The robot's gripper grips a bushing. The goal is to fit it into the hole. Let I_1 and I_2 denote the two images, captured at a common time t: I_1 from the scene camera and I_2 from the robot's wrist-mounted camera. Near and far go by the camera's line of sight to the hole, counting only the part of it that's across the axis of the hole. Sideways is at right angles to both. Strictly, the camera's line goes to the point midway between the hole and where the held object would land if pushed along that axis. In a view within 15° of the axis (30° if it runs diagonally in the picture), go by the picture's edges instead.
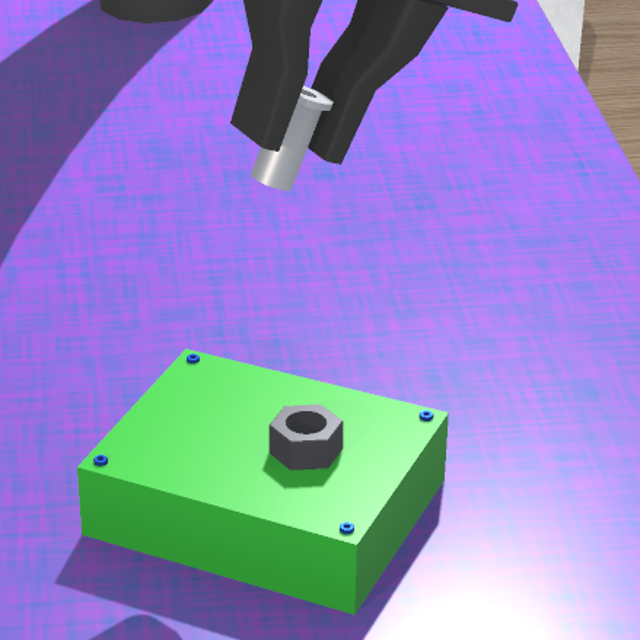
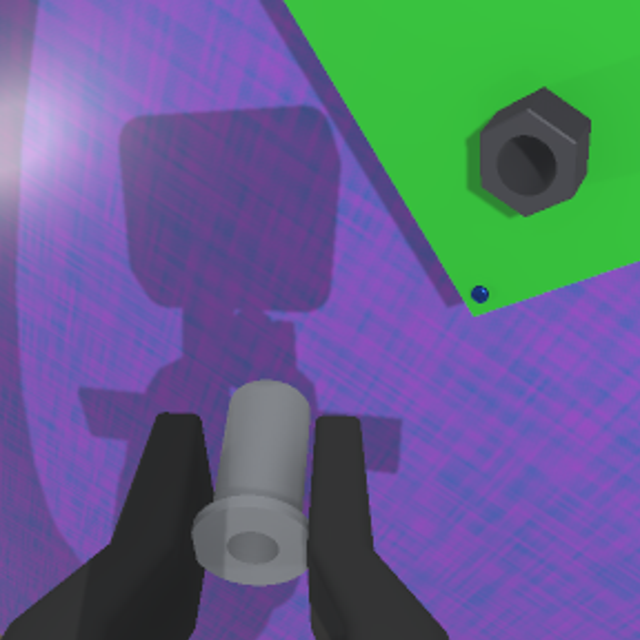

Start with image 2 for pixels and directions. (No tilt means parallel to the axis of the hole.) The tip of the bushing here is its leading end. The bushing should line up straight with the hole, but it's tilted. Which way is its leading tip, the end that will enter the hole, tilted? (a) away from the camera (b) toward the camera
a
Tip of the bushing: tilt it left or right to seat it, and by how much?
Right by 21°
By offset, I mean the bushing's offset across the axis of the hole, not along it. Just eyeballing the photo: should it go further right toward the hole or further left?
It should go further right.
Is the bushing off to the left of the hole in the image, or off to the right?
It's off to the left.
